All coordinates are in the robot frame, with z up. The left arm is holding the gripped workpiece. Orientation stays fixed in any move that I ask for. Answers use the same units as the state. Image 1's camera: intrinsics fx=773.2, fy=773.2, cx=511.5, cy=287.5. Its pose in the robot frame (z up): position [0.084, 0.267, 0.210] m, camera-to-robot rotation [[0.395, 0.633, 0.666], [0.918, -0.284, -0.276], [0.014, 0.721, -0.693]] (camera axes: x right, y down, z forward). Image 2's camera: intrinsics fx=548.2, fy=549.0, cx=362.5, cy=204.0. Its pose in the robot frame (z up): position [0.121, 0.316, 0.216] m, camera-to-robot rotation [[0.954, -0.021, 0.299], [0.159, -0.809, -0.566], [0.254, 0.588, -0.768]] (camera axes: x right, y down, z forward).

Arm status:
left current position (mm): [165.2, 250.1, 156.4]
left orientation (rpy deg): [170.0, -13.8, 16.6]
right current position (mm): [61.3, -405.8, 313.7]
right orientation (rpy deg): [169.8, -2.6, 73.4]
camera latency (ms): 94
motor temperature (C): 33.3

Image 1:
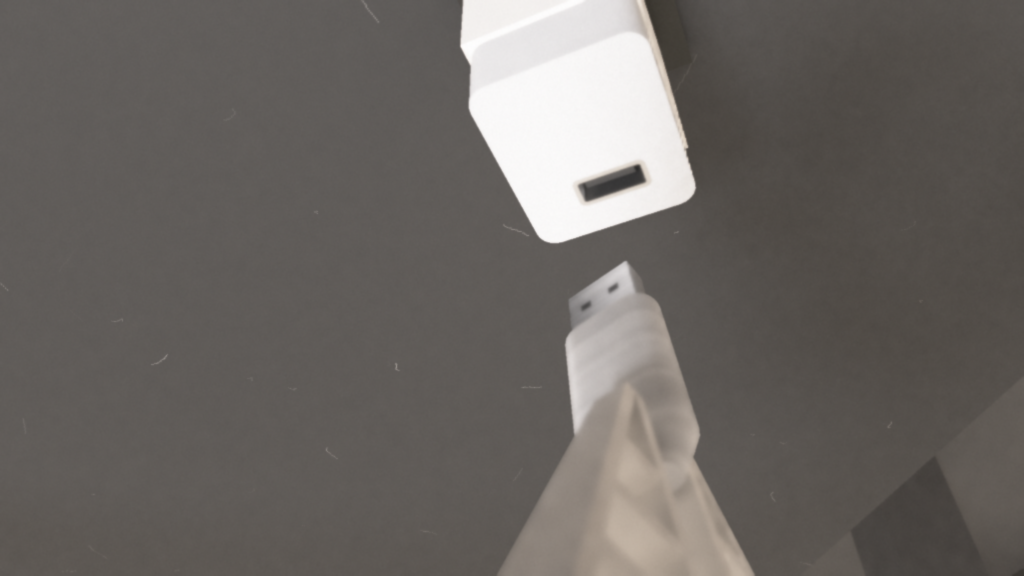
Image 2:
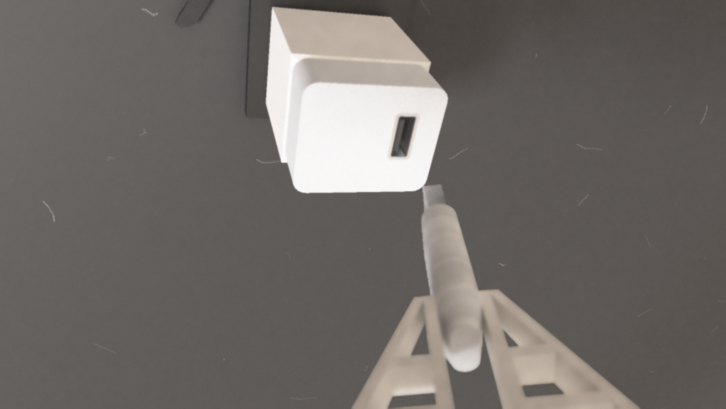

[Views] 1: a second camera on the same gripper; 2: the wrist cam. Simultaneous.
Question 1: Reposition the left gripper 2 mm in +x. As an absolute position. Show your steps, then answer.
Now at [165.2, 250.1, 156.4]
Move by [2.0, 0.0, 0.0]
x: 165.2 + 2.0 = 167.2
y: 250.1 + 0.0 = 250.1
z: 156.4 + 0.0 = 156.4
So: [167.2, 250.1, 156.4]
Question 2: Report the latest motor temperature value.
33.3 C
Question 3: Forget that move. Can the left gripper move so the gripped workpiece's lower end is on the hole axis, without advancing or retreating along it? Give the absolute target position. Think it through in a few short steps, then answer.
Now at [165.2, 250.1, 156.4]
Move by [0.0, 4.2, 0.0]
x: 165.2 + 0.0 = 165.2
y: 250.1 + 4.2 = 254.3
z: 156.4 + 0.0 = 156.4
So: [165.2, 254.3, 156.4]
